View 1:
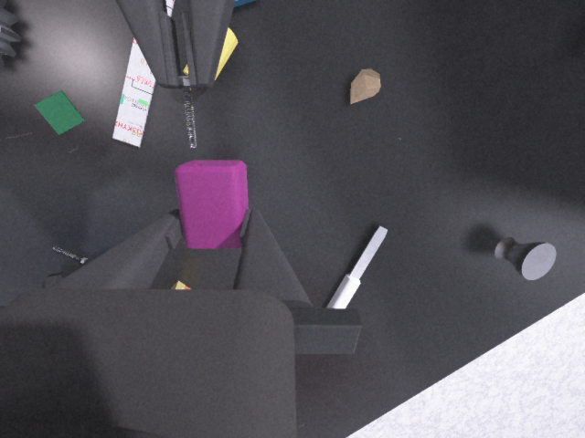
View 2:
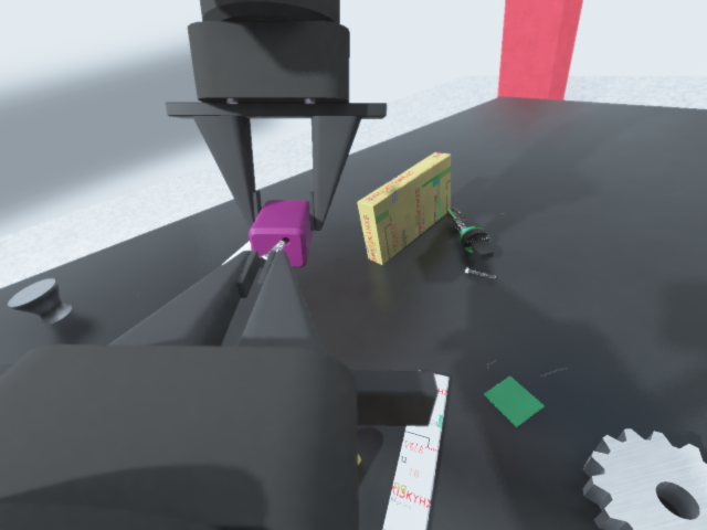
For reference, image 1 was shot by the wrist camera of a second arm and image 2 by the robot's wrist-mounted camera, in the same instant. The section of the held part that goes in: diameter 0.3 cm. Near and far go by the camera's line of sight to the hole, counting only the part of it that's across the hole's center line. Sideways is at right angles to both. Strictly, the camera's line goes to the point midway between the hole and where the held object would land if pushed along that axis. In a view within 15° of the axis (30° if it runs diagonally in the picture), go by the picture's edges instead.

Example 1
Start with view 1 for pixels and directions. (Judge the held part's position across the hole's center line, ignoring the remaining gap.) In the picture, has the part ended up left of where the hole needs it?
Yes

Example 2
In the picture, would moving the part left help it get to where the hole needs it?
No

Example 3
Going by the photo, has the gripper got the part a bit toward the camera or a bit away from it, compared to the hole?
A bit toward the camera, 3 mm.

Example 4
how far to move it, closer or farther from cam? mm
farther, 3 mm

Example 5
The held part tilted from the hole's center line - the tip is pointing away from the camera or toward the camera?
Away
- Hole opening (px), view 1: (197, 164)
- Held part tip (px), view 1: (193, 146)
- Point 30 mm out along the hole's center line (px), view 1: (187, 83)
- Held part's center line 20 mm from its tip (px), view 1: (187, 90)
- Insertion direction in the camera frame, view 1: [0.00, 0.94, 0.35]
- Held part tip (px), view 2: (282, 243)
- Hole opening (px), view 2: (286, 240)
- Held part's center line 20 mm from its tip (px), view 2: (267, 259)
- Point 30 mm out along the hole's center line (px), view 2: (273, 278)
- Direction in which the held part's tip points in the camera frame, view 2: [0.11, -0.36, 0.92]
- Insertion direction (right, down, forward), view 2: [0.02, -0.57, 0.82]
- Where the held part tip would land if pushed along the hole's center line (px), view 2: (284, 235)
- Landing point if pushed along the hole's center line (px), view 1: (195, 166)

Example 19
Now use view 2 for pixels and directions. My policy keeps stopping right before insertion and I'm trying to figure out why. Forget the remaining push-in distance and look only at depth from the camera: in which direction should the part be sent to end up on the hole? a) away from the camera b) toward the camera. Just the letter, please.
a
